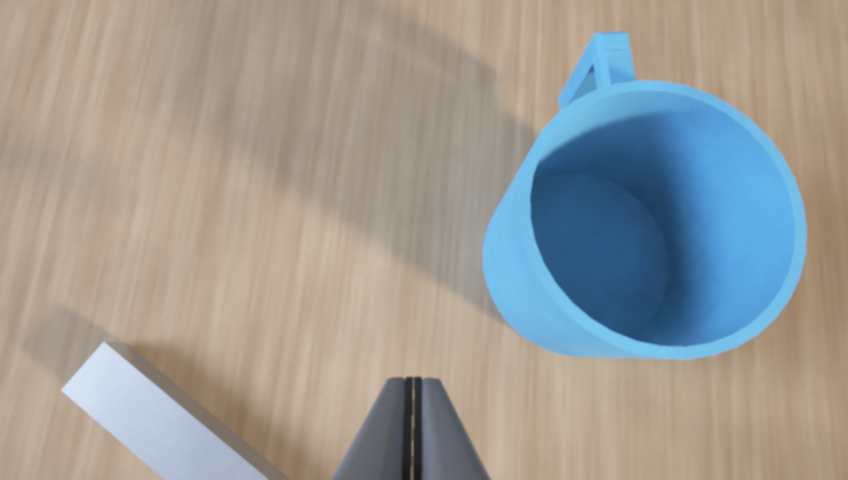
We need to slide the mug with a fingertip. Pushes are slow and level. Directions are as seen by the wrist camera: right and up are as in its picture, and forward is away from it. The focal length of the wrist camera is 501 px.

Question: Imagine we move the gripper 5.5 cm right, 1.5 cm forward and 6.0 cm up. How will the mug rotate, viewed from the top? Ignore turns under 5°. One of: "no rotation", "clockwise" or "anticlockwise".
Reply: clockwise

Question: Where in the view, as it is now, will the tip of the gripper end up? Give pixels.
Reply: (582, 189)

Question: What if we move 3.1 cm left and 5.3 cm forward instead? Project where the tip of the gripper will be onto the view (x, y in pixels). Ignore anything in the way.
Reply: (339, 346)

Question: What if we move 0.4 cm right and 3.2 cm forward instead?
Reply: (426, 359)

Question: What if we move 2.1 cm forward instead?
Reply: (414, 366)

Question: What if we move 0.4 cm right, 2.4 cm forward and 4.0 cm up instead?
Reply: (427, 248)

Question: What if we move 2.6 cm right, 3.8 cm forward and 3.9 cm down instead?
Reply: (485, 459)

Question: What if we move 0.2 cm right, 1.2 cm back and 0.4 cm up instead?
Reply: (420, 383)

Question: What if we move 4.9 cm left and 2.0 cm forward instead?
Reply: (270, 367)
